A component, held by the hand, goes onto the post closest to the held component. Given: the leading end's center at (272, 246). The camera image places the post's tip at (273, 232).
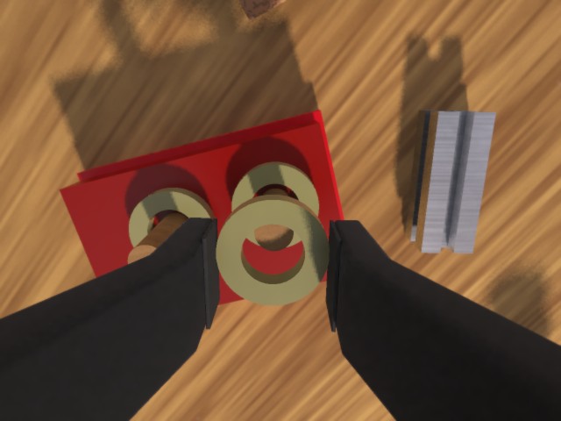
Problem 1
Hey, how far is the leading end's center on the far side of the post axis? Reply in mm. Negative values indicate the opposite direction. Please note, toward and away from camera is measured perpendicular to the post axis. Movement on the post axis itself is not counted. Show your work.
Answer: Leading end at (272, 246), post at (273, 232)
Gap along the axis ≈ 0.9 mm
Pushed straight on, it lands at (273, 245)
Its miss has a component of 12.4 px away from the camera
Scale that way ≈ 3.39 px/mm
Offset = 12.4 / 3.39 = 3.7 mm
=> 3.7

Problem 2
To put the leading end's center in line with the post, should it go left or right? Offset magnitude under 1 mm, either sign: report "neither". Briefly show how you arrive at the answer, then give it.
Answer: Leading end at (272, 246), post at (273, 232)
Gap along the axis ≈ 0.9 mm
Pushed straight on, it lands at (273, 245)
Its miss has a component of 0.3 px left
Scale that way ≈ 3.61 px/mm
Offset = 0.3 / 3.61 = 0.1 mm
=> neither

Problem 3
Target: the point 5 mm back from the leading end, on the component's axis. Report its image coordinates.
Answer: (272, 253)

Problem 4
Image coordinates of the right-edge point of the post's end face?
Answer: (293, 233)

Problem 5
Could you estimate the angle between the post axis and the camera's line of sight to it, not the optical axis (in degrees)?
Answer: 20°

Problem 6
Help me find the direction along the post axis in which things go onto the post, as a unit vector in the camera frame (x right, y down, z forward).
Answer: [0.01, -0.27, 0.96]

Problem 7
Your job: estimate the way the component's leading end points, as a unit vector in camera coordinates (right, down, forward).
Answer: [-0.01, -0.27, 0.96]

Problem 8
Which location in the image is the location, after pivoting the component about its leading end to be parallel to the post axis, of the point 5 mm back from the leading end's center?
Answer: (272, 253)
